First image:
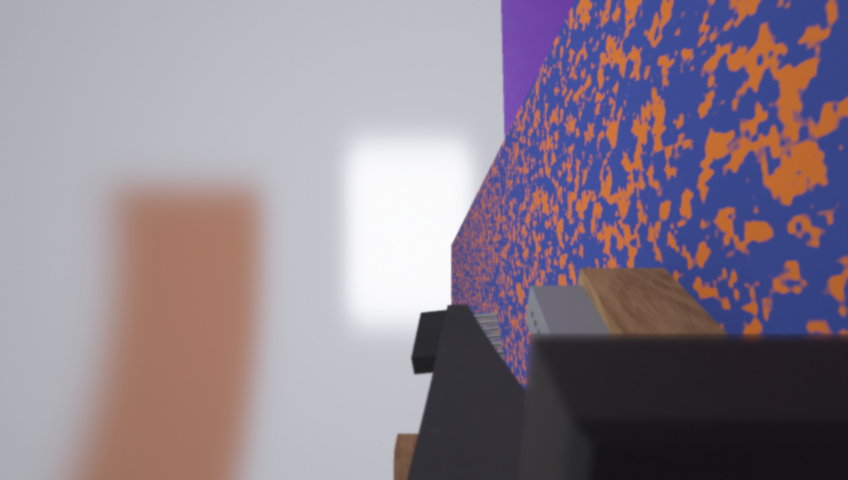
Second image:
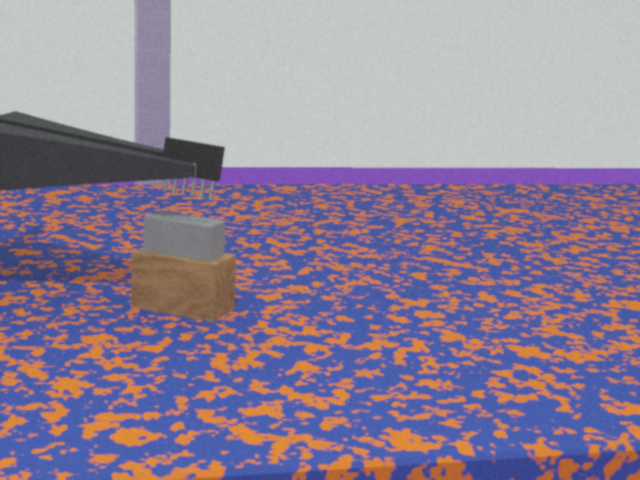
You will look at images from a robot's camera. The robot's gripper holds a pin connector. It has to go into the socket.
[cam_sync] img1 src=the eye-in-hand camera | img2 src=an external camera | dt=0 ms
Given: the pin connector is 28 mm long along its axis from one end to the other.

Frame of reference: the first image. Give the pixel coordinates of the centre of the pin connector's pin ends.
(500, 332)
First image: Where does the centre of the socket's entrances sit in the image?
(540, 338)
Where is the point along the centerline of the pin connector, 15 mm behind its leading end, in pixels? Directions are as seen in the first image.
(455, 336)
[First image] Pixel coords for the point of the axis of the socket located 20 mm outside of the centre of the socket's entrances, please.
(480, 338)
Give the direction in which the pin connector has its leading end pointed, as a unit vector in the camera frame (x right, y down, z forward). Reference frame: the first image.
[0.98, -0.13, -0.13]
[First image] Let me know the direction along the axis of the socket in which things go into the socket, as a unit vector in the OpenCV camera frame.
[1.00, 0.00, 0.00]
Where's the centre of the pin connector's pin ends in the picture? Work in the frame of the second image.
(187, 195)
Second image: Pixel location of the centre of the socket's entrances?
(184, 218)
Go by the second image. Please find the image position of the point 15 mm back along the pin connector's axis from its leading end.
(191, 167)
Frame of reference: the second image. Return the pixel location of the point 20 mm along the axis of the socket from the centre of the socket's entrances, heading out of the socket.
(184, 181)
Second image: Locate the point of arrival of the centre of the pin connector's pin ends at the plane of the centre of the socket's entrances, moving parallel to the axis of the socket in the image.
(187, 219)
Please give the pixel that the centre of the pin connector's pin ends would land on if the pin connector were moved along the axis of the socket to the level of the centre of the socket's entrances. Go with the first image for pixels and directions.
(539, 332)
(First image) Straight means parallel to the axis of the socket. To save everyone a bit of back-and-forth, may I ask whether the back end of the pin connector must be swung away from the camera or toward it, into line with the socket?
Toward
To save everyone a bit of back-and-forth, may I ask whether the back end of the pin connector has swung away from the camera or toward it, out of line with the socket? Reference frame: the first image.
Away
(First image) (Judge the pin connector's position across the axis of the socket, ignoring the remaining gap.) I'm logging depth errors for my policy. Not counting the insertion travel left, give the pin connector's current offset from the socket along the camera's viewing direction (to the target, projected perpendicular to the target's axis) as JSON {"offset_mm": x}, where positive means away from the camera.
{"offset_mm": 1.1}
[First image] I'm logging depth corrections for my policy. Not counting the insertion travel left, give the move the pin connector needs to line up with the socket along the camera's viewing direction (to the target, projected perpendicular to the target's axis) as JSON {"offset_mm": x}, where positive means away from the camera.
{"offset_mm": -1.1}
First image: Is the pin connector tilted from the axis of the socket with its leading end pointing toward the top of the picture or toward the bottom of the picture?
up
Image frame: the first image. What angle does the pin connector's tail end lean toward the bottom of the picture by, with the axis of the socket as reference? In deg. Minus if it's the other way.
+5.6
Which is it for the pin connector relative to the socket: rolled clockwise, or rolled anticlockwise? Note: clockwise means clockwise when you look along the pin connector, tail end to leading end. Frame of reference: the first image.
anticlockwise
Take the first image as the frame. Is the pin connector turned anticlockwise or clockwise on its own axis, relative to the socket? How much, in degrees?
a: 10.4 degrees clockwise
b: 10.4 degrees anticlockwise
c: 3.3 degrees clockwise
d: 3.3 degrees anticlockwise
b
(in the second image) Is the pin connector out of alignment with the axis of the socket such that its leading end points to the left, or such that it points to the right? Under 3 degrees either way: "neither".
left
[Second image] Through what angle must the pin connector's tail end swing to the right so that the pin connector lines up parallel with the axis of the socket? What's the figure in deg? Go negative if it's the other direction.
-7.6
